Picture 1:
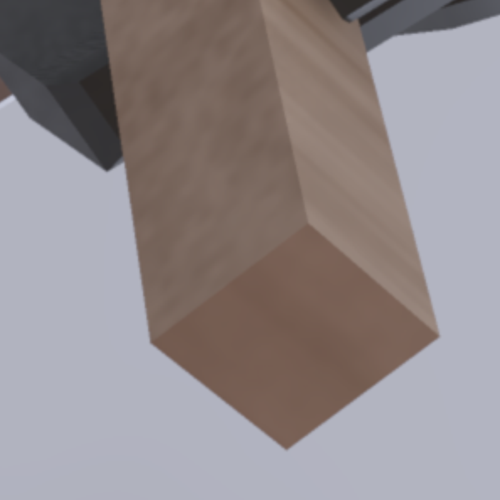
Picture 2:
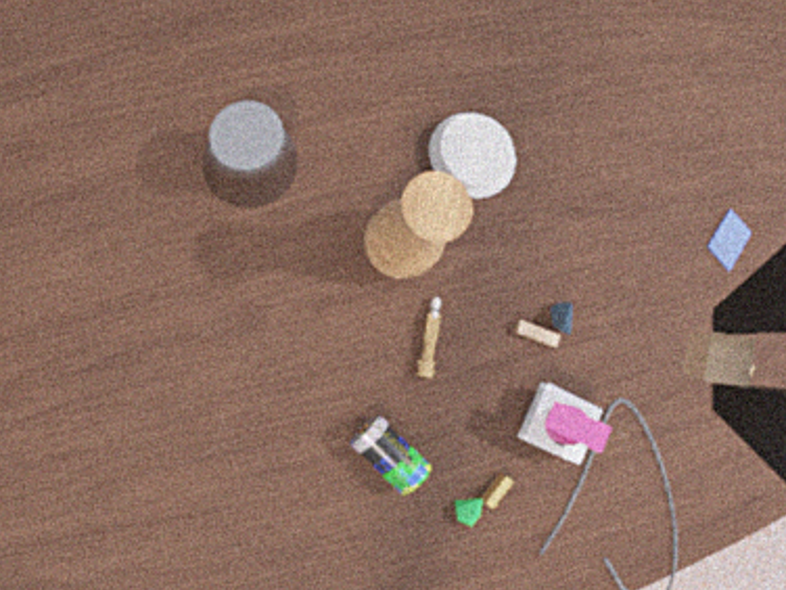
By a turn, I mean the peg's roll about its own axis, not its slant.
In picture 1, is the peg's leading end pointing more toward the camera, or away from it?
toward
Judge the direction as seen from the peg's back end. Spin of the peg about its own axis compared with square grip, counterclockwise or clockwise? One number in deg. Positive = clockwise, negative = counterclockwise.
+7.2
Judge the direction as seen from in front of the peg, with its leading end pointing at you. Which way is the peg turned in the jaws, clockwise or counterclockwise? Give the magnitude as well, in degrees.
7.2° counterclockwise
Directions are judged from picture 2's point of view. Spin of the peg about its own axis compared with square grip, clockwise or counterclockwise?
clockwise
